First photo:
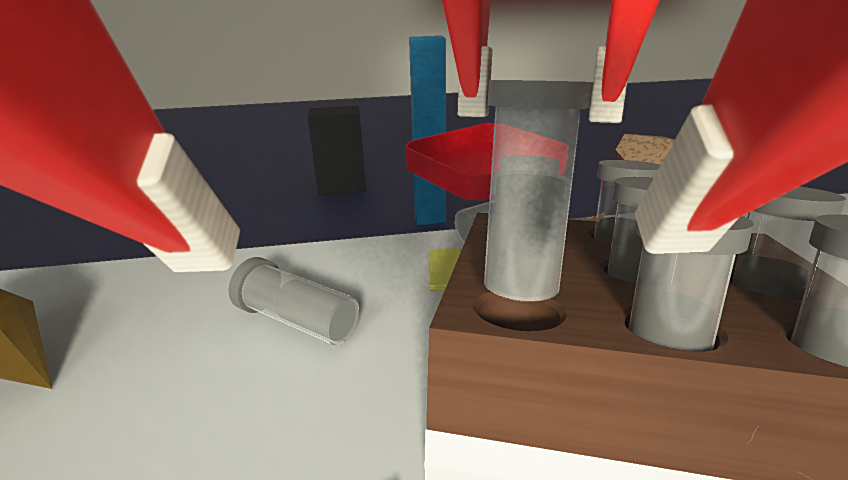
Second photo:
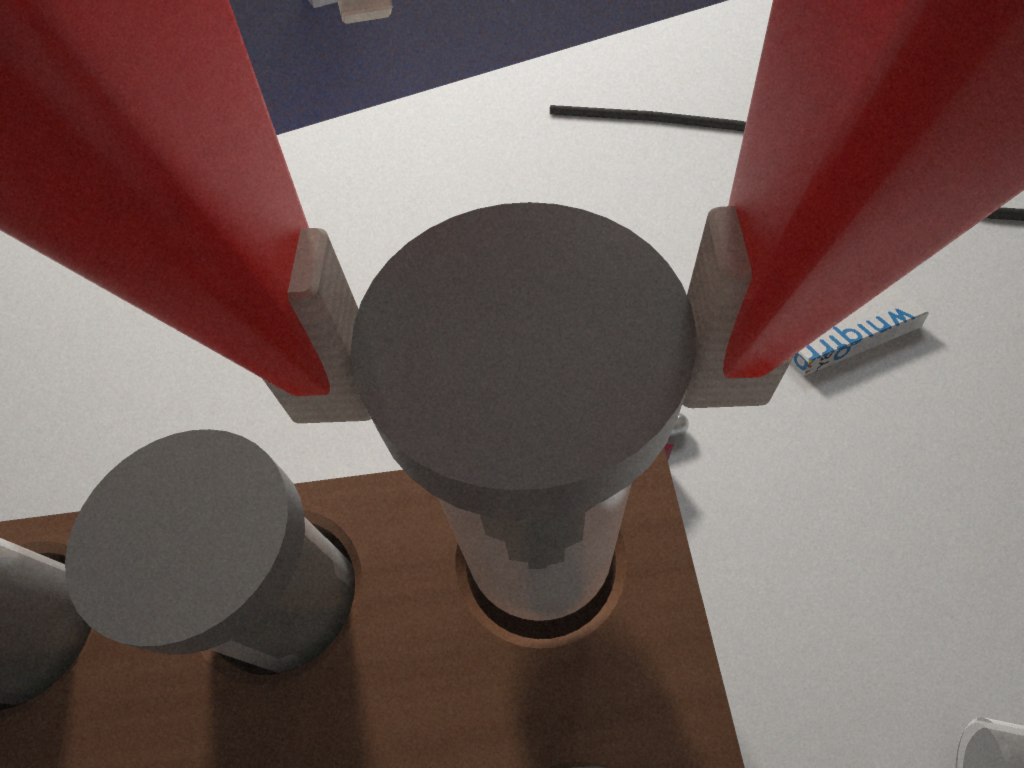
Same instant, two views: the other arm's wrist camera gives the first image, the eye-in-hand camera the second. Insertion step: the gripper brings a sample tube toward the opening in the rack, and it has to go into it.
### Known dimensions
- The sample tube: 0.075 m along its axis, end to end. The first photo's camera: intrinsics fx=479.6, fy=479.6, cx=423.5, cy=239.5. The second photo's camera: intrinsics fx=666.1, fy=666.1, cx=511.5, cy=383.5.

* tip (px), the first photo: (520, 287)
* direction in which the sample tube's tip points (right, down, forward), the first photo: [-0.02, 0.95, 0.31]
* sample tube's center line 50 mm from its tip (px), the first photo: (532, 156)
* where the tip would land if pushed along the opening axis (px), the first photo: (519, 308)
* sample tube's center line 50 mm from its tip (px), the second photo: (530, 437)
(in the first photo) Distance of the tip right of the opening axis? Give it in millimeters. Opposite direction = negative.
0.0
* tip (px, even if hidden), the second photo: (539, 546)
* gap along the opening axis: 9.0 mm
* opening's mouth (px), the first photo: (518, 308)
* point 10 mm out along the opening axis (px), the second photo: (539, 543)
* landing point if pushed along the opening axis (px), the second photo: (540, 558)
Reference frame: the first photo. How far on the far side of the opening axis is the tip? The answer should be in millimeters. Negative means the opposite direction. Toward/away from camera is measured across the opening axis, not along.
0.3
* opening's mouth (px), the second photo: (540, 557)
